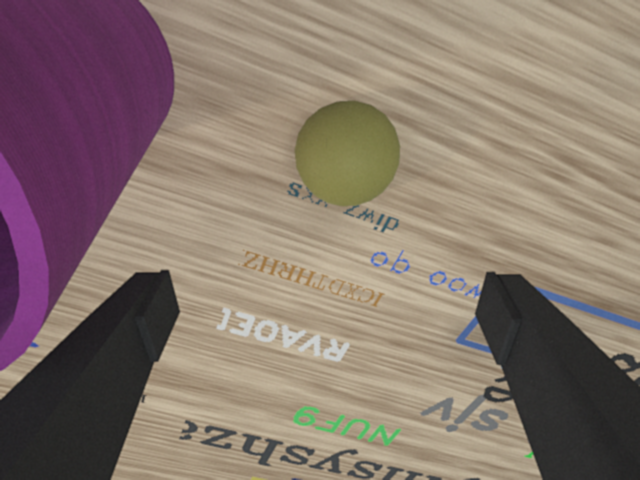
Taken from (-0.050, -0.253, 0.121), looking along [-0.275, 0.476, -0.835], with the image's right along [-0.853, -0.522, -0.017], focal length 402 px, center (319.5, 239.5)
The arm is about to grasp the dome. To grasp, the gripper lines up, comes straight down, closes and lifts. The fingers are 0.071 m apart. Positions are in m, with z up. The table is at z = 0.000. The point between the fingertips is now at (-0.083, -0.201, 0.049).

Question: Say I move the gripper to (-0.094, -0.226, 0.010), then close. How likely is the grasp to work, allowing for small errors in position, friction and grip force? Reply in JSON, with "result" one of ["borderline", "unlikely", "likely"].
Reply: {"result": "borderline"}

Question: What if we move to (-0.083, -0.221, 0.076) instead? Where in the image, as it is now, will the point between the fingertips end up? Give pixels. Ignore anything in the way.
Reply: (393, 323)

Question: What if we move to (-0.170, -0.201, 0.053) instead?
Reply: (587, 427)
